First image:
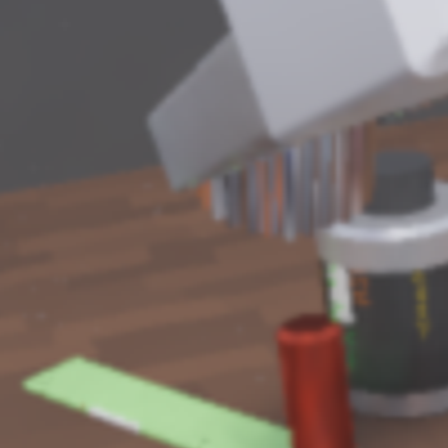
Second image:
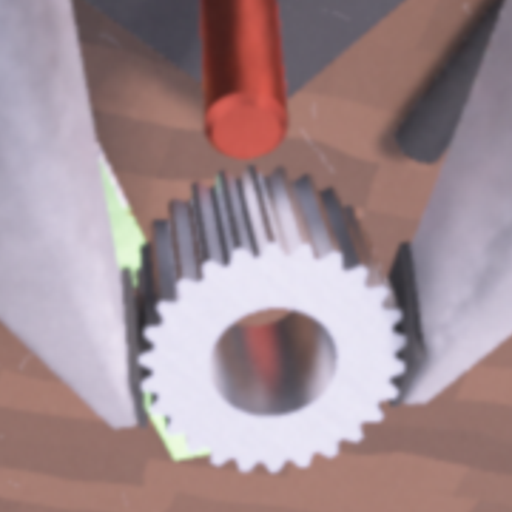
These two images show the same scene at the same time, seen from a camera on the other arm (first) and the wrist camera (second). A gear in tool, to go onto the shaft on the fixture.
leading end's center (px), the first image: (285, 185)
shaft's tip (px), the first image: (307, 323)
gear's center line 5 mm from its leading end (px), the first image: (285, 164)
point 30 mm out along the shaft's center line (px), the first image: (291, 176)
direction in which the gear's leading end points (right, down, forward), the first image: [-0.06, 0.85, 0.53]
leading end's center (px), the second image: (253, 276)
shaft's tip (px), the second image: (246, 132)
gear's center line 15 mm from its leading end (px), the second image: (265, 329)
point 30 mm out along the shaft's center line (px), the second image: (254, 274)
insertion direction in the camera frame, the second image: [0.02, -0.77, 0.63]
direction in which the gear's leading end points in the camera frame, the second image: [-0.03, -0.53, 0.84]
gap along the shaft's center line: 27.6 mm
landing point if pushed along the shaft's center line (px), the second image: (245, 147)
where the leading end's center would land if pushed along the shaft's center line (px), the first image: (300, 319)

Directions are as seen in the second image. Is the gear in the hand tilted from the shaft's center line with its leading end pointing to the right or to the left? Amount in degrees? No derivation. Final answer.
5° left

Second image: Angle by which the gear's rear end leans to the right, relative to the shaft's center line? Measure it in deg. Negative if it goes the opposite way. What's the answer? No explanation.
5

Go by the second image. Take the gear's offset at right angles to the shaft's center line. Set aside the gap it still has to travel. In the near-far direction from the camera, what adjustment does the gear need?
Move it nearer the camera.

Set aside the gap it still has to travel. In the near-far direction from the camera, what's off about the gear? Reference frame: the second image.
It's too far from the camera.

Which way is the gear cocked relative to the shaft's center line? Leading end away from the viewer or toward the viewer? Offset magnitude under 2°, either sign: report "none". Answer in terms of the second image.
away

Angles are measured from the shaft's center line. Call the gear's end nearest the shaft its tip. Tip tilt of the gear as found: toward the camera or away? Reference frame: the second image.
As found, the tip is tilted 18° away from the camera.

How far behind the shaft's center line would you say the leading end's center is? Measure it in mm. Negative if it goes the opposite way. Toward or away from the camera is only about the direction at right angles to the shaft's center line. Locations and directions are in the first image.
2.6
